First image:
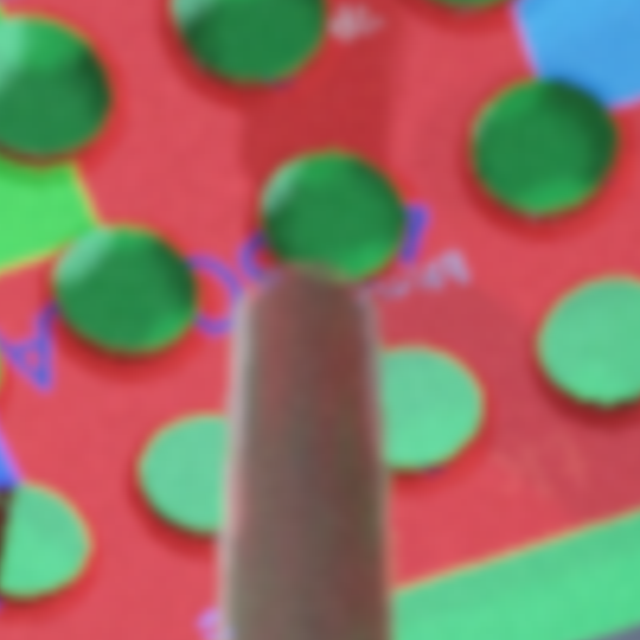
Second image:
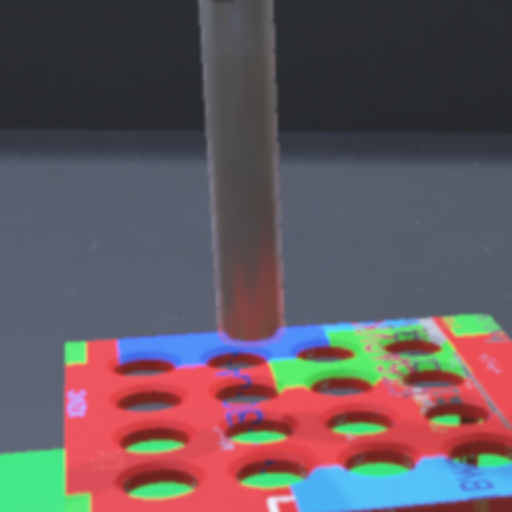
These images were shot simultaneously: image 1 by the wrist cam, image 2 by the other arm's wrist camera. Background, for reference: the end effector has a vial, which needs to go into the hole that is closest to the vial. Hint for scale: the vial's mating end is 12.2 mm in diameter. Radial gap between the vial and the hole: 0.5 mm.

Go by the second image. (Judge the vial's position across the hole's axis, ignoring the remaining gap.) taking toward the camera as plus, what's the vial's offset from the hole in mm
-2.6 mm
